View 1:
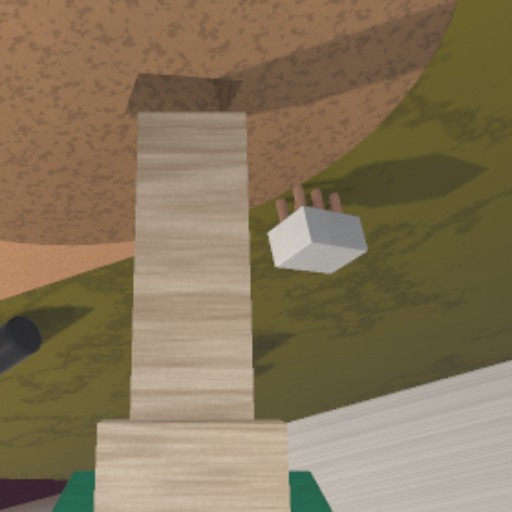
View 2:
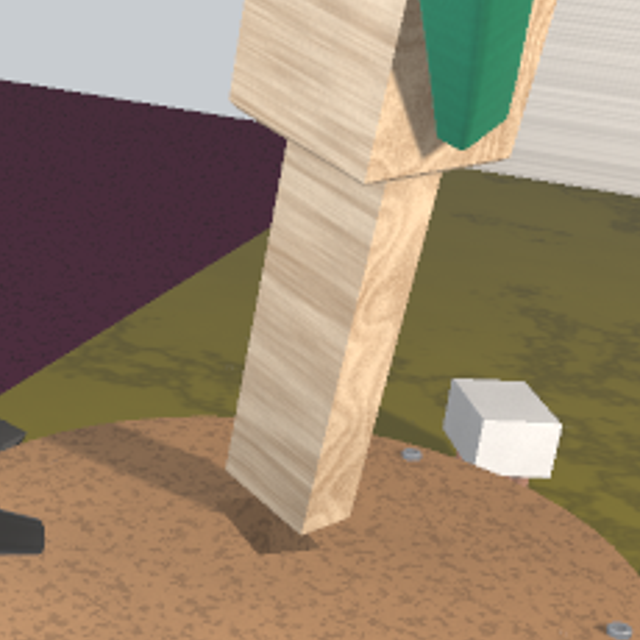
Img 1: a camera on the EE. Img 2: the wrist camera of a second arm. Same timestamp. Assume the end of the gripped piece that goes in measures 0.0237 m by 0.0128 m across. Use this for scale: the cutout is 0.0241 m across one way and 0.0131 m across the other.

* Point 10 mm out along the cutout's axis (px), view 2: (271, 477)
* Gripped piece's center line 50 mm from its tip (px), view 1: (192, 334)
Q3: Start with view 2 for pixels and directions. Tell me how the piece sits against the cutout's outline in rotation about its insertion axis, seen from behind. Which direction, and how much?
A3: Counterclockwise, 18.4 degrees
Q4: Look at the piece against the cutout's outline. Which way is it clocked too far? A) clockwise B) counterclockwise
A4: B
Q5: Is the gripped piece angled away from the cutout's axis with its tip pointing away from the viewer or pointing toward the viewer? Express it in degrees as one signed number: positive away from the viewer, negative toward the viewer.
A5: 10.2
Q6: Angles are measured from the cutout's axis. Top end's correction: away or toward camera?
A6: away
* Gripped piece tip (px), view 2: (286, 493)
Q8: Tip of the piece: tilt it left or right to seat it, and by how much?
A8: Right by 4.5°
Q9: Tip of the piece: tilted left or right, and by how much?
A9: Left by 4.5°
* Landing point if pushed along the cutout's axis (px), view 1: (188, 113)
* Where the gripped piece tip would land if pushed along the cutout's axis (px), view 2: (283, 515)
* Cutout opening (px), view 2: (266, 524)
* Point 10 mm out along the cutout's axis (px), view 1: (191, 137)
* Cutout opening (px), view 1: (182, 97)
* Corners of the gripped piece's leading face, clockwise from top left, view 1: (138, 112), (245, 112), (241, 150), (142, 150)
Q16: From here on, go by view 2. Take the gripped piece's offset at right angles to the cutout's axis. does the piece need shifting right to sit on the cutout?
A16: no
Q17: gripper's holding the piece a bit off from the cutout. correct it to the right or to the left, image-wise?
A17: to the left
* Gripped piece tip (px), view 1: (192, 132)
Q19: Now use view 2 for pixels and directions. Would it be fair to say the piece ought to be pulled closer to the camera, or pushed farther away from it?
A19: pulled
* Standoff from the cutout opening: 5 mm
